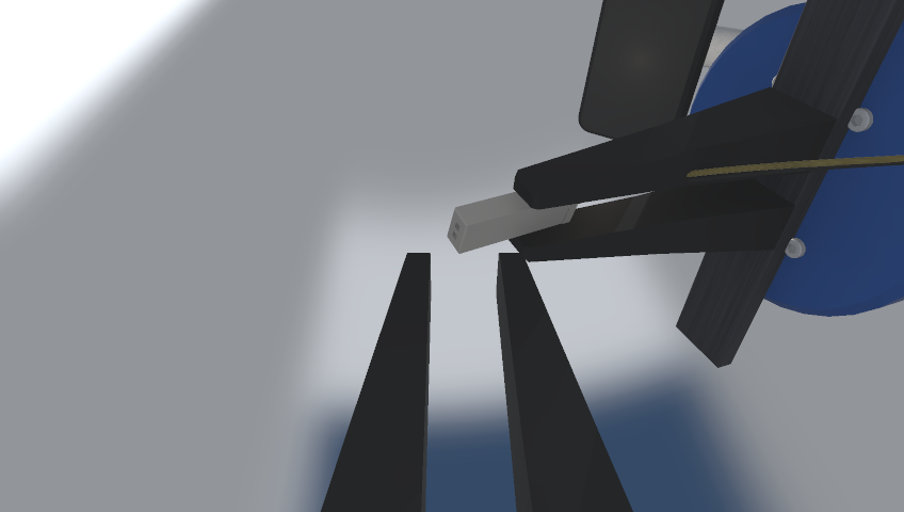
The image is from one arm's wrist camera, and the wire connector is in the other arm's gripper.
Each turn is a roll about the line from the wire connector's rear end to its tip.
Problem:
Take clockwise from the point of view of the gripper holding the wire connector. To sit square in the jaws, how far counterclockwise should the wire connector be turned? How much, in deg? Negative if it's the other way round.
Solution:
-13.6
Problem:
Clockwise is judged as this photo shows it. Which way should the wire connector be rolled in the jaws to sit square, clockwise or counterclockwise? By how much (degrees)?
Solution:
13.6° counterclockwise
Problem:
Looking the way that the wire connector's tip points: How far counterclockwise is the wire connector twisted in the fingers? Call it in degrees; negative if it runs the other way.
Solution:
13.6
